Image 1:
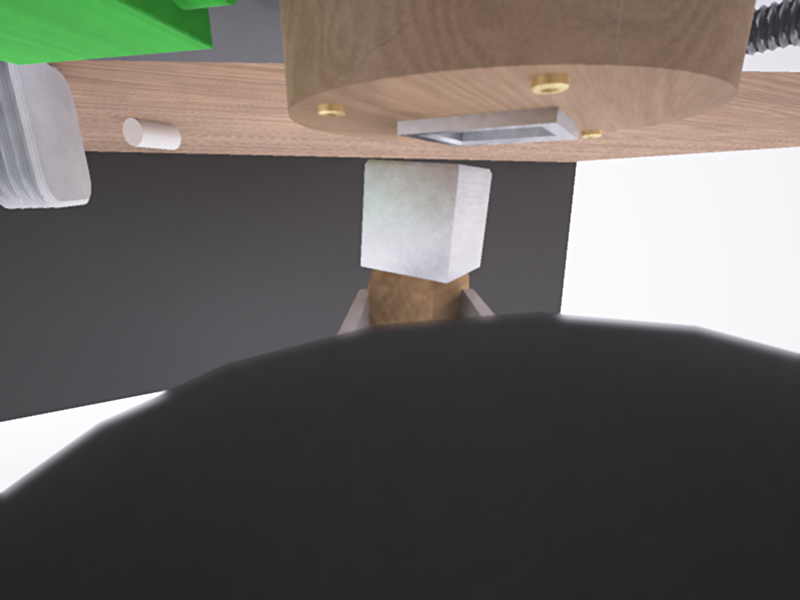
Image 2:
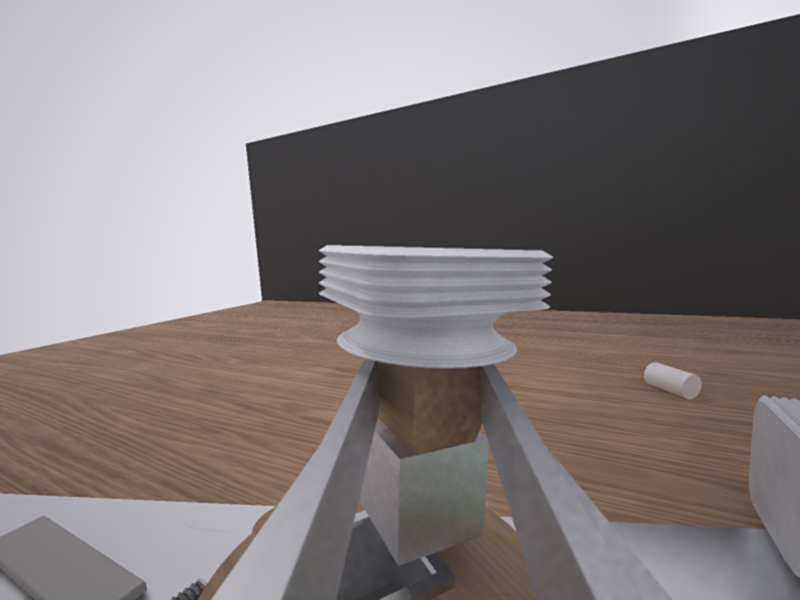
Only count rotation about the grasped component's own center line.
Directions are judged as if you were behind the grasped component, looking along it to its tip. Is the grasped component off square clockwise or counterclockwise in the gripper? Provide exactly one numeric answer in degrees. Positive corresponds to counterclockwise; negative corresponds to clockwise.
29

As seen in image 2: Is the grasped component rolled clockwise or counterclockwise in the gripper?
Counterclockwise

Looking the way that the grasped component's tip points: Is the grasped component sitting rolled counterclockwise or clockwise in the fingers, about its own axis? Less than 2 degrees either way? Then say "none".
Counterclockwise

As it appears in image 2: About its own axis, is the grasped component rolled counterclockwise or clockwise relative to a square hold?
Counterclockwise
